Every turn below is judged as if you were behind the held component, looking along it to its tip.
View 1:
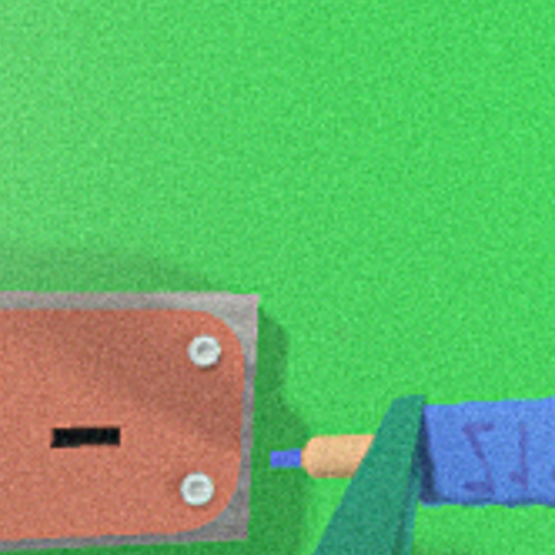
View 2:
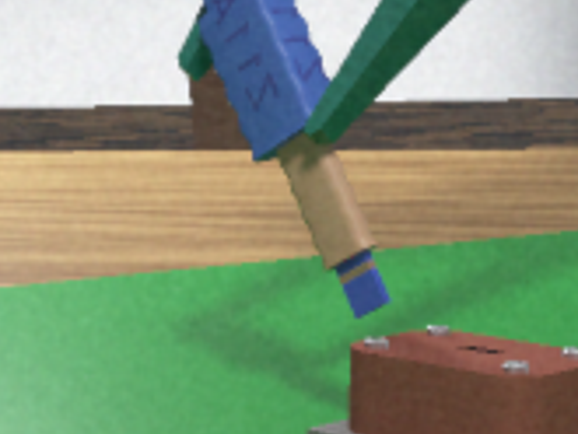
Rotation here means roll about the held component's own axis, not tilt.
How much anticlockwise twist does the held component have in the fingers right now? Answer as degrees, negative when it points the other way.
3
